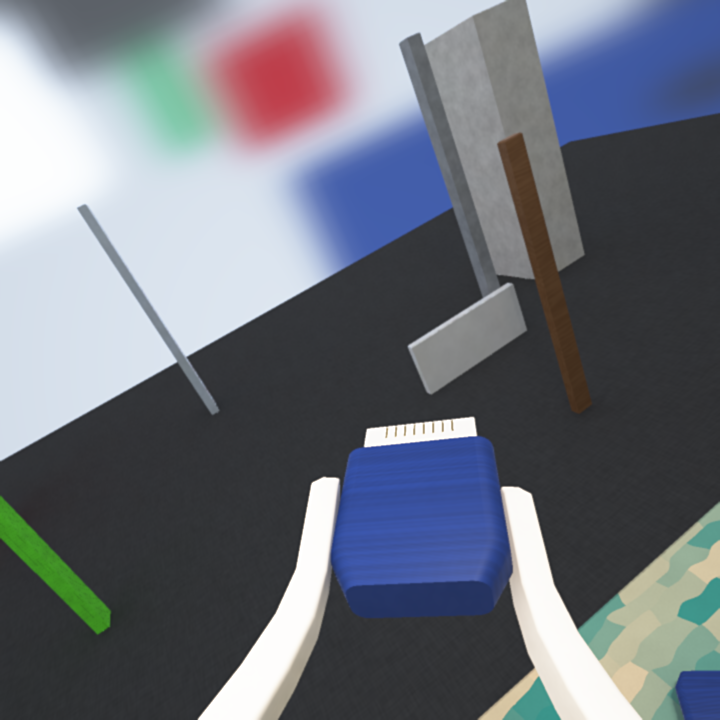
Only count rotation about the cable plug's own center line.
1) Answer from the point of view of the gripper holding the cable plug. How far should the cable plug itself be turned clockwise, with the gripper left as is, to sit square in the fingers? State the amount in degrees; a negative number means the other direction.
13
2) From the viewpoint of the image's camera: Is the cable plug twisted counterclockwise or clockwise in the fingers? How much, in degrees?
Counterclockwise, 13°
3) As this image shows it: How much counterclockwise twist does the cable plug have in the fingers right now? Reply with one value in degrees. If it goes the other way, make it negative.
13
